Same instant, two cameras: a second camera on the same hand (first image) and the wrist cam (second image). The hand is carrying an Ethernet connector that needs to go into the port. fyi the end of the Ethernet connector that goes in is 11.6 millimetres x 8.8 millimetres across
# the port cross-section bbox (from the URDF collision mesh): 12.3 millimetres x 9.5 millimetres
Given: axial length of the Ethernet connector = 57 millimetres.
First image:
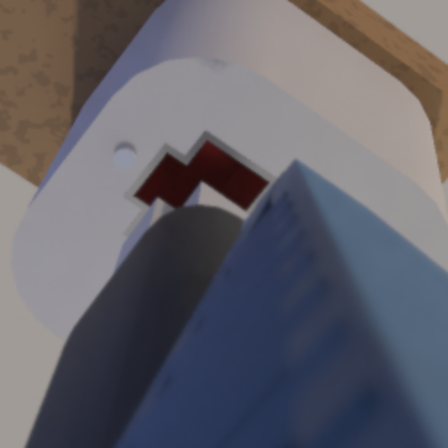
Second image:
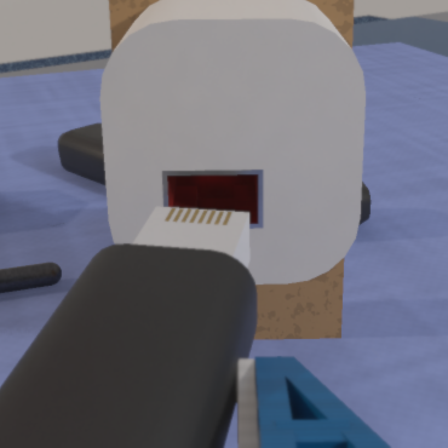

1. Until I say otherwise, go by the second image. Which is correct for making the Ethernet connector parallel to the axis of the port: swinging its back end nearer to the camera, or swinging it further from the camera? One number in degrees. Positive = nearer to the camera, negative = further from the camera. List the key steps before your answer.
Tip at (203, 232)
30 mm back along its center line: (129, 388)
If it were straight, that would be at (192, 376)
The difference has a component of 18.9 px further from the camera
At about 9.7 px/mm, that's 18.9 / 9.7 = 1.9 mm
Its back end leans asin(1.9 / 30) = 4° that way, so its tip points nearer to the camera
=> +4
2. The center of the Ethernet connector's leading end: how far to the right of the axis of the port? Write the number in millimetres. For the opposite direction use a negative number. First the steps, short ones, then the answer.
Tip at (203, 232), port at (213, 199)
Gap along the axis ≈ 10.5 mm
Pushed straight in, it lands at (206, 200)
Its miss has a component of 7.4 px to the left
Scale that way ≈ 7.35 px/mm
Offset = 7.4 / 7.35 = 1.0 mm
=> -1.0
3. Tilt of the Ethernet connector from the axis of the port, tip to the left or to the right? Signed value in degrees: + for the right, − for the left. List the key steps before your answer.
Tip at (203, 232)
30 mm back along its center line: (129, 388)
If it were straight, that would be at (192, 376)
The difference has a component of 63.0 px to the left
At about 11.44 px/mm, that's 63.0 / 11.44 = 5.5 mm
Its back end leans asin(5.5 / 30) = 11° that way, so its tip points to the right
=> +11
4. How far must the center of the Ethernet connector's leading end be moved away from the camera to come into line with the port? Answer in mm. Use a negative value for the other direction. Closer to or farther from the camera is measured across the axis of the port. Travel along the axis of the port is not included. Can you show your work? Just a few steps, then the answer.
The second image: tip at (203, 232), port at (213, 199)
The first image: tip at (193, 255), port at (201, 207)
Let g be the gap along the axis, d the offset away from the second image's camera, and s the offset to the right in the second image
s ≈ -1.0 mm
In the second image it looks 4.1 mm out along the axis: 0.38 g + 0.93 d + 0.01 s = 4.1
In the first image it looks 4.1 mm out along the axis: 0.47 g - 0.41 d + 0.78 s = 4.1
Solving: g = 10.5 mm, d = 0.1 mm
=> -0.1
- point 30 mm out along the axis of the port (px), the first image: (152, 407)
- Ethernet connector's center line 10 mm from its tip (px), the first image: (186, 299)
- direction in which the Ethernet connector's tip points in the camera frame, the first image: [-0.10, -0.15, 0.98]
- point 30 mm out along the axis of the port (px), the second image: (207, 313)
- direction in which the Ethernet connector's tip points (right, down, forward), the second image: [0.17, -0.37, 0.91]
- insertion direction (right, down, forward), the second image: [-0.02, -0.33, 0.95]
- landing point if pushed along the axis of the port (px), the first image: (206, 199)
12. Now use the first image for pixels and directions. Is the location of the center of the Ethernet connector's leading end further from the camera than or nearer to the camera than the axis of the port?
nearer
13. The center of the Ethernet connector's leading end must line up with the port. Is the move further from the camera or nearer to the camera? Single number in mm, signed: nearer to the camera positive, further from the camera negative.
-1.0
